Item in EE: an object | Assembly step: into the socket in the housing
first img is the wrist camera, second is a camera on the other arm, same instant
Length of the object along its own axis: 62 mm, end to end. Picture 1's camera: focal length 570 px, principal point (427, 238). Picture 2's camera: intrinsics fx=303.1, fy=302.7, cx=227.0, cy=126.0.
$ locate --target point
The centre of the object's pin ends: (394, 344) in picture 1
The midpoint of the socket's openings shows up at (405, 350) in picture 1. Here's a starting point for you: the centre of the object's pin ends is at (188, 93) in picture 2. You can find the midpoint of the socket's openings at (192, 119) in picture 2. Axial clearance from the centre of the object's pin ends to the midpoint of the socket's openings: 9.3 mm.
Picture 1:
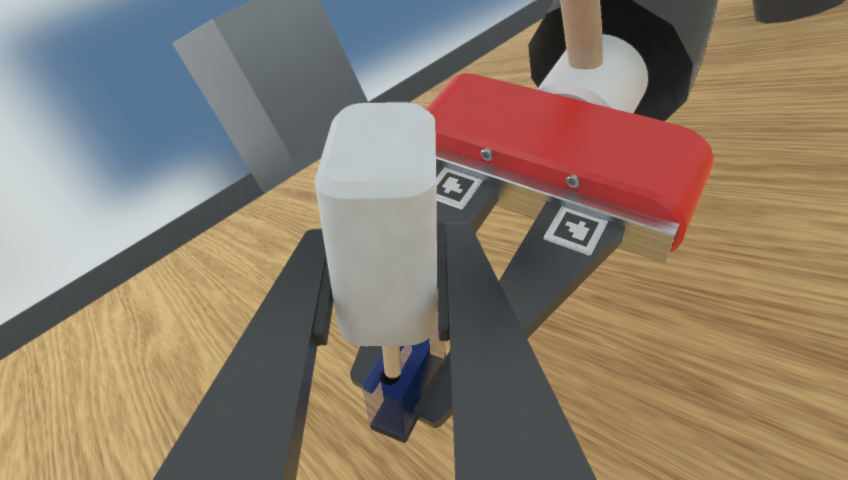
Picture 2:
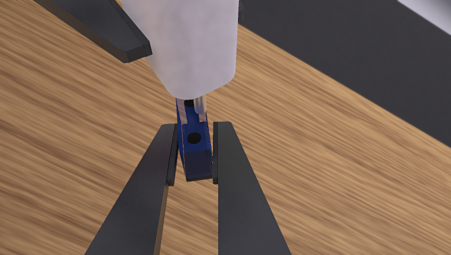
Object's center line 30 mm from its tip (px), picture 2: (179, 30)
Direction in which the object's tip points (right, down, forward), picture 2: [-0.01, 0.56, 0.83]
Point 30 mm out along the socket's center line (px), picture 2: (182, 60)
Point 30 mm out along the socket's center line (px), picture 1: (397, 278)
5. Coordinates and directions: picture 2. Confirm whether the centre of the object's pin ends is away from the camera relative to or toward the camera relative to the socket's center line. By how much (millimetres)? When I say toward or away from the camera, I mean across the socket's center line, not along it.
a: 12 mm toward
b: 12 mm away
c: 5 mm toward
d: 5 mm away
d
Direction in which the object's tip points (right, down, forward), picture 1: [0.02, 0.79, 0.61]
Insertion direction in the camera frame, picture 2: [0.01, 0.62, 0.78]
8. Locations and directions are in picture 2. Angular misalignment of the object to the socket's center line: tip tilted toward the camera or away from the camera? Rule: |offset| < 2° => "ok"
Away
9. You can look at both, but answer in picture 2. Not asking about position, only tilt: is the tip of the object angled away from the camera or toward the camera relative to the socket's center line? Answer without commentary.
Away
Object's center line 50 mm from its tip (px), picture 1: (383, 188)
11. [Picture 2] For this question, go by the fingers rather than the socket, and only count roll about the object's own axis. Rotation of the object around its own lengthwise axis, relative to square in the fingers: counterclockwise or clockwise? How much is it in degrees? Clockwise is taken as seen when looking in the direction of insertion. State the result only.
0°
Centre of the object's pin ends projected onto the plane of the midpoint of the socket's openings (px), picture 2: (190, 109)
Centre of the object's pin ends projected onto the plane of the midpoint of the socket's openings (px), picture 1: (397, 364)
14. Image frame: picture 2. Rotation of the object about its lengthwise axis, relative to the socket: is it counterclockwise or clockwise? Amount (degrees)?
Counterclockwise, 25°
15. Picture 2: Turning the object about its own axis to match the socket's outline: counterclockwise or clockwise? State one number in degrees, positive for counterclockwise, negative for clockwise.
-25
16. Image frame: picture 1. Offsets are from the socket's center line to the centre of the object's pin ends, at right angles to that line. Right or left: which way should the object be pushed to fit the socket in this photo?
It should be pushed to the right.
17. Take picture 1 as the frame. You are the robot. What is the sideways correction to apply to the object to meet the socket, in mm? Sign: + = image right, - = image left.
+3 mm
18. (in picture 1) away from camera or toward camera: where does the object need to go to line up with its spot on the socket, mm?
away from camera, 4 mm
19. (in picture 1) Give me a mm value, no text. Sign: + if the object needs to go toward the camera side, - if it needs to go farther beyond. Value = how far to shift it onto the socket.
-4
